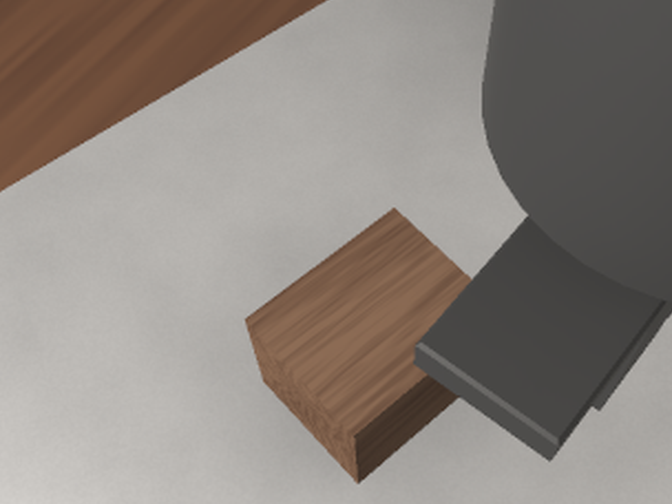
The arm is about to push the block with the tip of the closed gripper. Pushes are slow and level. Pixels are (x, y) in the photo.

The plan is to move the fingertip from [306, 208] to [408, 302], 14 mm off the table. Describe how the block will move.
It slides, and turns clockwise by about 20° (seen from above).
